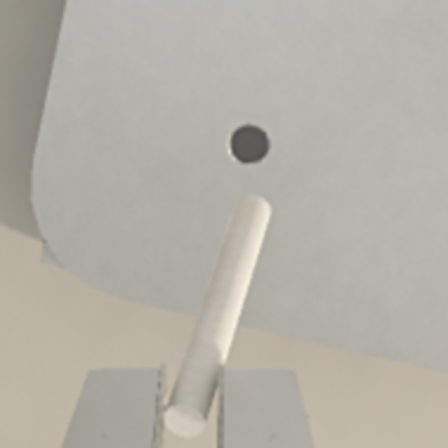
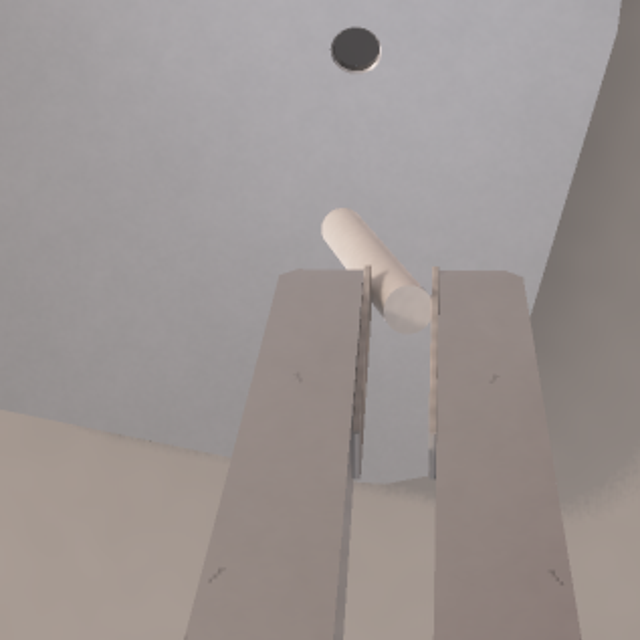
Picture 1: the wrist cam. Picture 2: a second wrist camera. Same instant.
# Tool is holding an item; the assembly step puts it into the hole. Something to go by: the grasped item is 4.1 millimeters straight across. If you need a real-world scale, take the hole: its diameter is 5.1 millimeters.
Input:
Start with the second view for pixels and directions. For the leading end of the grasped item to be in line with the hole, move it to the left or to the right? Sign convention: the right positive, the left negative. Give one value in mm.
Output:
0
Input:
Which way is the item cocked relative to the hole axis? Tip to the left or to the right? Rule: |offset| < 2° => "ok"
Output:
left
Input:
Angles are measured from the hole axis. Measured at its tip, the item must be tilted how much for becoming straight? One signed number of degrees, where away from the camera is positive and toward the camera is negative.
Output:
-18°
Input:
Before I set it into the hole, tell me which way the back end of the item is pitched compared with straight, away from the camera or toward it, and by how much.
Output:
Toward the camera by 18°
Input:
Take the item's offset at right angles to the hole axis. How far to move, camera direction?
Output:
2 mm toward the camera.
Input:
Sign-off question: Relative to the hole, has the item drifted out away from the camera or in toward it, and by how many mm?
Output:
Out away from the camera, 2 mm
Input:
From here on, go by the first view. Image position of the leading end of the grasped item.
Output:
[252, 209]
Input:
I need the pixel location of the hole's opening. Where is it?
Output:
[248, 144]
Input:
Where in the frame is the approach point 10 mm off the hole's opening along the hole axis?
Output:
[249, 165]
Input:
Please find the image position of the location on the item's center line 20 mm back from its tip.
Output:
[217, 318]
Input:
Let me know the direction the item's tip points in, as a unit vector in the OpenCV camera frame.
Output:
[0.19, -0.61, 0.77]
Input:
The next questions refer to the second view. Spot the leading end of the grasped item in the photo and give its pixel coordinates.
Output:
[342, 228]
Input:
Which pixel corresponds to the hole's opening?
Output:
[356, 50]
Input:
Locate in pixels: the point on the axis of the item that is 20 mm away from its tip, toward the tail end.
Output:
[376, 270]
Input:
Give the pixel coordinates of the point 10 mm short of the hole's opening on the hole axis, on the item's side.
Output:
[352, 88]
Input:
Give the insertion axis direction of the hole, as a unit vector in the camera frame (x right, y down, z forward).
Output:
[0.00, -0.45, 0.89]
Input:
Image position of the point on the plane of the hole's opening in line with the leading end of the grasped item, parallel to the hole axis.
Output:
[357, 71]
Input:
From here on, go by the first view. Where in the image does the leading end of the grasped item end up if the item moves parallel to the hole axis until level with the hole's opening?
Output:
[248, 126]
